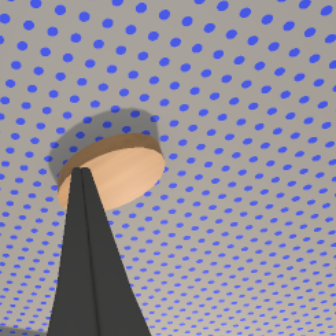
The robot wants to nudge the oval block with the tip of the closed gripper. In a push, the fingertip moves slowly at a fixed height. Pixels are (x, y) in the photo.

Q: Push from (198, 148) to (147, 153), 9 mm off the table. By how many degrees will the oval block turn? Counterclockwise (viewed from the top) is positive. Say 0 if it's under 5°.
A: 7

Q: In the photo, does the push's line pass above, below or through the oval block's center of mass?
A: Above it

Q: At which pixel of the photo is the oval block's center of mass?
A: (108, 175)

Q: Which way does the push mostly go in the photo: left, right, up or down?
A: left
